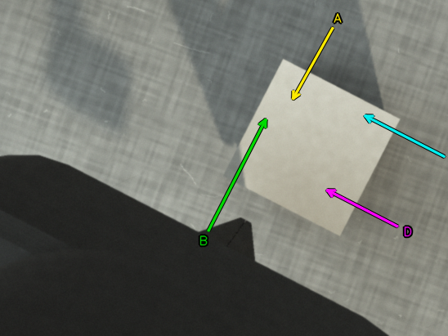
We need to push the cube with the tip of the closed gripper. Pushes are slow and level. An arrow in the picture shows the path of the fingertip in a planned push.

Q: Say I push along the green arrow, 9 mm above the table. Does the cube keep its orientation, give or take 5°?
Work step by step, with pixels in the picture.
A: The push goes from [208, 230] to [265, 119].
In the picture, it goes mostly up.
The center of mass is at [312, 143].
The push's line passes left of the center of mass.
Pushing up, left of the center of mass, turns it clockwise.
Answer: No
